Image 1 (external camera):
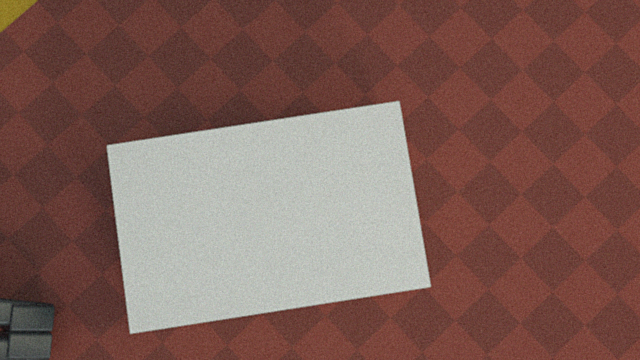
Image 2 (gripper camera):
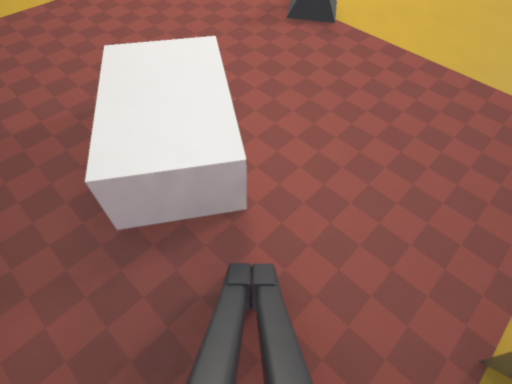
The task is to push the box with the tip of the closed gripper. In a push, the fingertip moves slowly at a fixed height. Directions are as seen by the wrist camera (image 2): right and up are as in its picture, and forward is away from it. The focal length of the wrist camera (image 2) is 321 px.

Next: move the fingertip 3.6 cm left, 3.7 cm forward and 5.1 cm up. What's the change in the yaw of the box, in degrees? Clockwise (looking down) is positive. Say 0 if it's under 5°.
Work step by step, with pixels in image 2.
The push goes from (251, 275) to (193, 174).
In image 2, it goes mostly up.
The center of mass is at (171, 122). Projected to the push's height, it's at (175, 140).
The push's line passes through the center of mass.
Pushing up, through the center of mass, slides it with almost no turn.
Answer: 0
